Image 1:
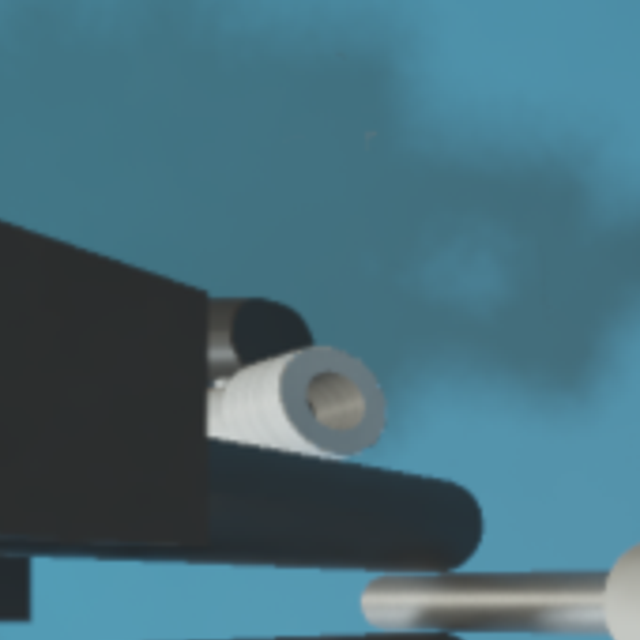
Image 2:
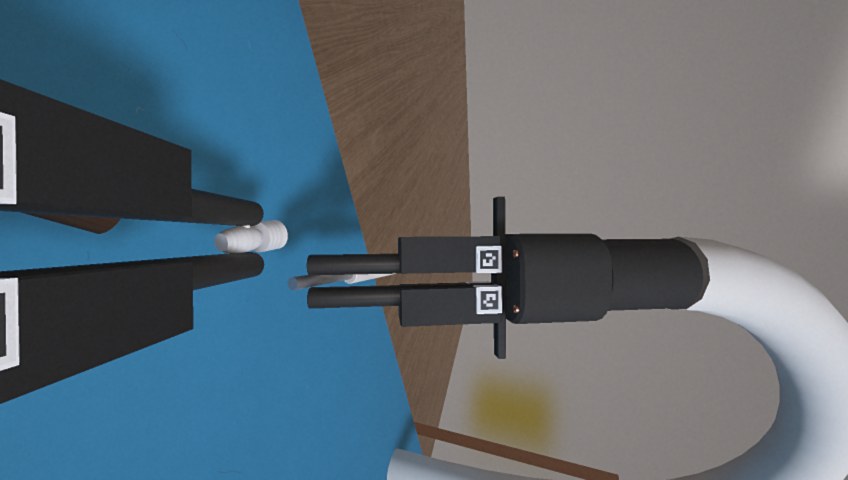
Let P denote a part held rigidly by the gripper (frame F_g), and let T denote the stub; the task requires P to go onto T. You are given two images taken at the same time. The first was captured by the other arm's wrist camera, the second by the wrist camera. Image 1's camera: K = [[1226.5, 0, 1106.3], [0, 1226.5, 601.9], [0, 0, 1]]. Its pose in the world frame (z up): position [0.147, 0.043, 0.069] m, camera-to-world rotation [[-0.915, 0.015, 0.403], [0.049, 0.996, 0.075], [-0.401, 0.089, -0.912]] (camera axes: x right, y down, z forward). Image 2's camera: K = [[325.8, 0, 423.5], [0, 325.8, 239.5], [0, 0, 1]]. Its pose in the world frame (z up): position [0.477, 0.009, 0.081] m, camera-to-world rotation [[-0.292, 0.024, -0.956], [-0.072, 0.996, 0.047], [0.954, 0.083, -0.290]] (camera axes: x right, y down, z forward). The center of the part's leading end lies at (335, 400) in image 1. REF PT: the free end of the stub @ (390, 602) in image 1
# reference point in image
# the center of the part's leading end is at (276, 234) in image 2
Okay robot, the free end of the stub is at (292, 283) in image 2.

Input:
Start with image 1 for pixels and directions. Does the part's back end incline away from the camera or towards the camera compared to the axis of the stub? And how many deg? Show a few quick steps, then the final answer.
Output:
Leading end at (335, 400)
20 mm back along its center line: (253, 424)
If it were straight, that would be at (266, 411)
The difference has a component of 15.6 px towards the camera
At about 6.99 px/mm, that's 15.6 / 6.99 = 2.2 mm
Its back end leans asin(2.2 / 20) = 6° that way, so its leading end points away from the camera
So: 6 deg towards

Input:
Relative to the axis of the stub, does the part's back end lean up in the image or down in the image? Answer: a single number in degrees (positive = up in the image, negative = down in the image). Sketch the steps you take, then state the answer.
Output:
Leading end at (335, 400)
20 mm back along its center line: (253, 424)
If it were straight, that would be at (266, 411)
The difference has a component of 13.1 px down in the image
At about 6.55 px/mm, that's 13.1 / 6.55 = 2.0 mm
Its back end leans asin(2.0 / 20) = 6° that way, so its leading end points up in the image
So: -6
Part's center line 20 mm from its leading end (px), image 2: (247, 238)
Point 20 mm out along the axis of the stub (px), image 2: (264, 288)
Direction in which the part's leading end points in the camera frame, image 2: [0.31, -0.12, 0.94]
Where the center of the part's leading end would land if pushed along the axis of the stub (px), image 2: (293, 234)
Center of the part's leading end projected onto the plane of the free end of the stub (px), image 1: (383, 393)

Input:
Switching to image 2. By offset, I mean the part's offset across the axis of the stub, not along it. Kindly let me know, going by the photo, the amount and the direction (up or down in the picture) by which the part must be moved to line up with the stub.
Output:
Down, 29.7 mm

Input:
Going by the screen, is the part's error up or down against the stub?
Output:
The error is up on the screen.
